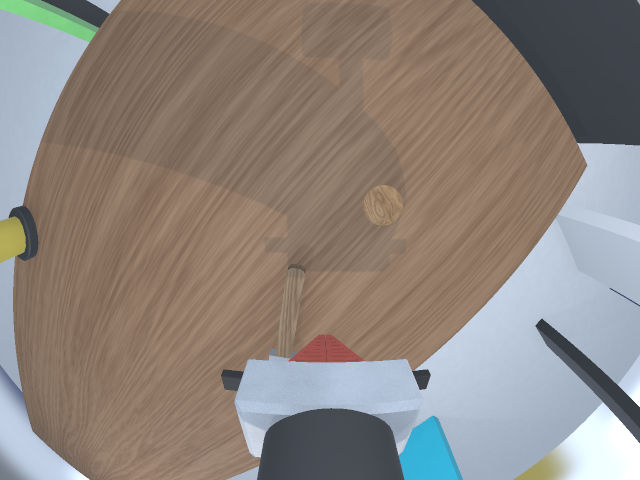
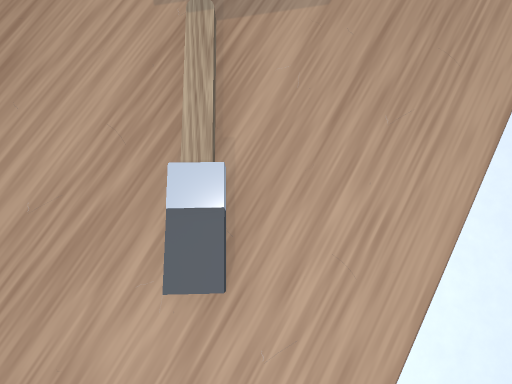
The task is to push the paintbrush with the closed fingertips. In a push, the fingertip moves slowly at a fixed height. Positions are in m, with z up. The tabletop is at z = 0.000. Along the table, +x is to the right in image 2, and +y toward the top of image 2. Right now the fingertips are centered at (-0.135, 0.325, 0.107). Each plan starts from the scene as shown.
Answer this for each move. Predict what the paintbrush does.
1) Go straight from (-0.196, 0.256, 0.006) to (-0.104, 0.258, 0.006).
It slides, and turns clockwise by about 40° (seen from above).
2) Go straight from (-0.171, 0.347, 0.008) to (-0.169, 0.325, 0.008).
It slides along with almost no turn.
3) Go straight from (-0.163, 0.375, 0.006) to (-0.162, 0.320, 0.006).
It slides along with almost no turn.
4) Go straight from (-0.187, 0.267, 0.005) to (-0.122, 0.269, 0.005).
It slides, and turns clockwise by about 30° (seen from above).
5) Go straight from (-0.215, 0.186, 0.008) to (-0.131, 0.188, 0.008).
It slides, and turns counterclockwise by about 25° (seen from above).
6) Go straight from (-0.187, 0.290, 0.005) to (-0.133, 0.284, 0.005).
It slides, and turns clockwise by about 25° (seen from above).
